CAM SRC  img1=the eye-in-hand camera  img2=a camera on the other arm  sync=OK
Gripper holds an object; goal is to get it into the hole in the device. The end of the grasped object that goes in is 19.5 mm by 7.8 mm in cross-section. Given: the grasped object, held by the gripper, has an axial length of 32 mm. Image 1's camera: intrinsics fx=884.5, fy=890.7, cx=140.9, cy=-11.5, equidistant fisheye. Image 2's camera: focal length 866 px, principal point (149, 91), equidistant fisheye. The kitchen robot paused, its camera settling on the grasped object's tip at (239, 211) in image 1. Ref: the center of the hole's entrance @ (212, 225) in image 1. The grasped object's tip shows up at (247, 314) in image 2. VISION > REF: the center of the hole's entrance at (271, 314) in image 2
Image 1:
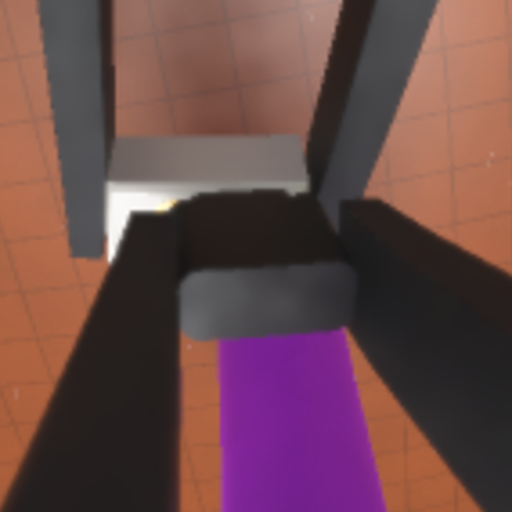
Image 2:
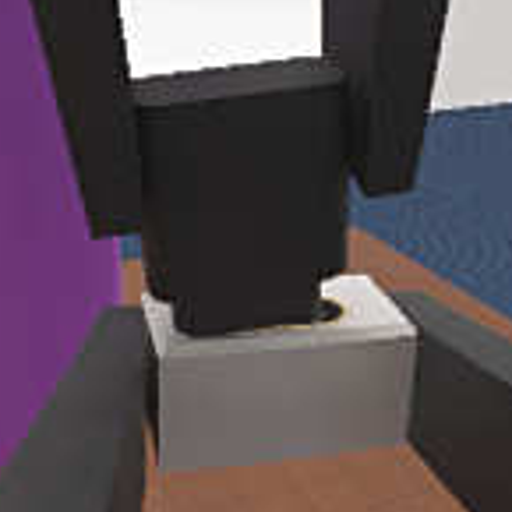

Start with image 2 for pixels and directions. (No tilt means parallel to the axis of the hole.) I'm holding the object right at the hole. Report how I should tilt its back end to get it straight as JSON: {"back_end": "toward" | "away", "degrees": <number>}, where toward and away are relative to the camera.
{"back_end": "away", "degrees": 10}
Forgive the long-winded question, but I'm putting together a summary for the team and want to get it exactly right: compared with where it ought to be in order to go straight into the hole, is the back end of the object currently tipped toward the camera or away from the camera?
Toward
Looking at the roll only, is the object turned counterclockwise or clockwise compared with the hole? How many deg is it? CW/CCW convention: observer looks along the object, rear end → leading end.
0 degrees
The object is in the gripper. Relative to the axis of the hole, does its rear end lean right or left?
left
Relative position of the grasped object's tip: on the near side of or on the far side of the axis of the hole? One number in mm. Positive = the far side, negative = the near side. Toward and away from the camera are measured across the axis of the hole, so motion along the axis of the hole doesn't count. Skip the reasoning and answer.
-5.3
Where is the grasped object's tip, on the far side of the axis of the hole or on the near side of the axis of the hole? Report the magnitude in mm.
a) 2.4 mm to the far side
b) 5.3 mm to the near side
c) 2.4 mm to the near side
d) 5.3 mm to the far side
b
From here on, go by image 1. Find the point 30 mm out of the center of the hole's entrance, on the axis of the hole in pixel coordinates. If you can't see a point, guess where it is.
(212, 335)
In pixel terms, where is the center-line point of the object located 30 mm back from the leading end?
(266, 295)
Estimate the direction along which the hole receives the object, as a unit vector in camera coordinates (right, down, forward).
[0.07, -0.30, 0.95]
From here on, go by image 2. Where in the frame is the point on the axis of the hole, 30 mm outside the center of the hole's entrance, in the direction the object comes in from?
(278, 96)
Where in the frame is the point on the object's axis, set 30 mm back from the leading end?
(236, 97)
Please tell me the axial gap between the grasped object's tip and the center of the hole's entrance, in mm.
2.3 mm
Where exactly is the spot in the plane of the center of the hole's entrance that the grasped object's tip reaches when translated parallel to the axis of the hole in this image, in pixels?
(246, 330)
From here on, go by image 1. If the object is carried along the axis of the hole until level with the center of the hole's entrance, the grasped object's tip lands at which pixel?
(239, 204)
